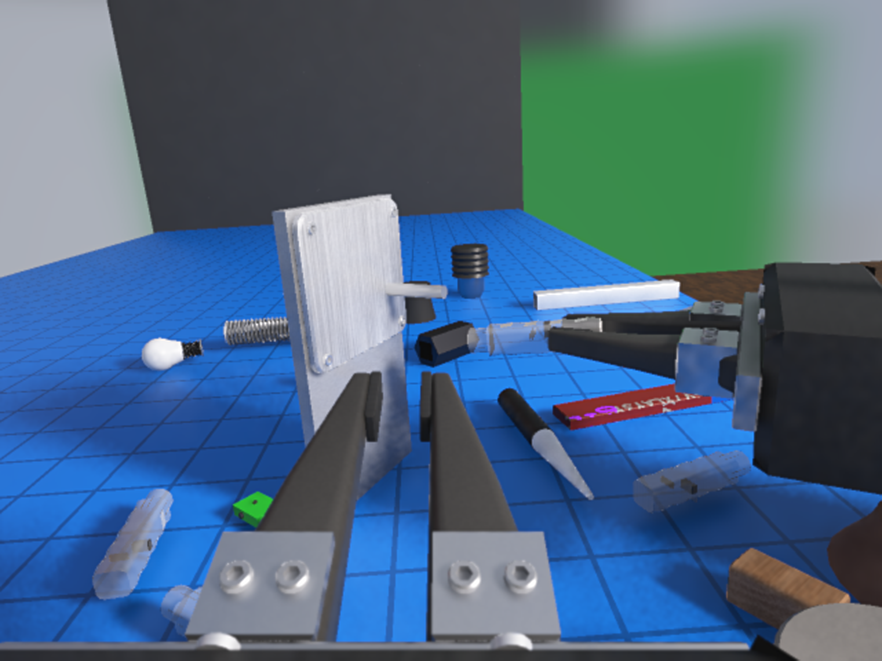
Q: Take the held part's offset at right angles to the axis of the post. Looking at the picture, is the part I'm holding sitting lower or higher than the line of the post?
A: lower
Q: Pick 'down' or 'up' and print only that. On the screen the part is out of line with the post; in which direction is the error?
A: down
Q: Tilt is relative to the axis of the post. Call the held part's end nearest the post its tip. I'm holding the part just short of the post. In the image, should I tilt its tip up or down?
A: Up
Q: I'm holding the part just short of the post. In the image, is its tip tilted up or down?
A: Down
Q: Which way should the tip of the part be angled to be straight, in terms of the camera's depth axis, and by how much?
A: Away from the camera, 8.2°
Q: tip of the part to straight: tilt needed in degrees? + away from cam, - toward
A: +8.2°
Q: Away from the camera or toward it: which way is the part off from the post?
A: away
